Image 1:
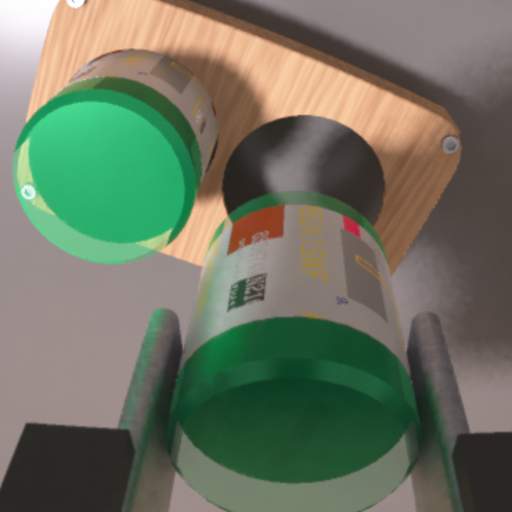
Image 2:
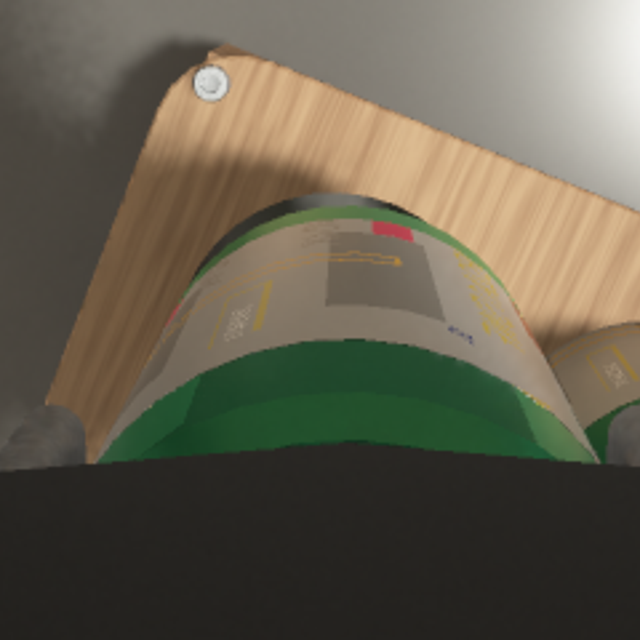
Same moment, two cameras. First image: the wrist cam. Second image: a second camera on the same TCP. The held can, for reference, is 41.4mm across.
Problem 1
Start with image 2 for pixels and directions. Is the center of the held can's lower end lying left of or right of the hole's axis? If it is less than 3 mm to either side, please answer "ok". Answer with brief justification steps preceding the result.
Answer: Leading end at (346, 384), hole at (333, 347)
Gap along the axis ≈ 28.1 mm
Pushed straight in, it lands at (346, 308)
Its miss has a component of 12.1 px right
Scale that way ≈ 7.29 px/mm
Offset = 12.1 / 7.29 = 1.7 mm
Final answer: ok

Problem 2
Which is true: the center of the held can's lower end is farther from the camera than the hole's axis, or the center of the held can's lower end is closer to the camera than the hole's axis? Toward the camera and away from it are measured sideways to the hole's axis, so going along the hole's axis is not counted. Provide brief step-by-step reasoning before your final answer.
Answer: Image 2: leading end at (346, 384), hole at (333, 347)
Image 1: leading end at (295, 268), hole at (303, 192)
Let g be the gap along the axis, d the offset away from image 2's camera, and s the offset to the right in image 2
s ≈ 1.7 mm
In image 2 it looks 4.1 mm out along the axis: 0.33 g + 0.94 d - 0.02 s = 4.1
In image 1 it looks 17.3 mm out along the axis: 0.44 g - 0.9 d - 0.04 s = 17.3
Solving: g = 28.2 mm, d = -5.5 mm
Final answer: Closer

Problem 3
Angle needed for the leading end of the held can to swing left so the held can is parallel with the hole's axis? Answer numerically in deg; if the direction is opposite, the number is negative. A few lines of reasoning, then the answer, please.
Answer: Leading end at (346, 384)
10 mm back along its center line: (346, 421)
If it were straight, that would be at (346, 421)
The difference has a component of 0.0 px right
At about 9.86 px/mm, that's 0.0 / 9.86 = 0.0 mm
Its tail end leans asin(0.0 / 10) = 0° that way
Final answer: 0
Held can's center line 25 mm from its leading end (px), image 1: (294, 338)
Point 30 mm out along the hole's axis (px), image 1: (303, 252)
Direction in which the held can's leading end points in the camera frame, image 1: [-0.01, -0.59, 0.81]
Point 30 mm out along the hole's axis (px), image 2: (330, 439)
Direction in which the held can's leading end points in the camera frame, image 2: [0.00, -0.16, 0.99]
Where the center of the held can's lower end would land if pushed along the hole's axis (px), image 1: (296, 210)
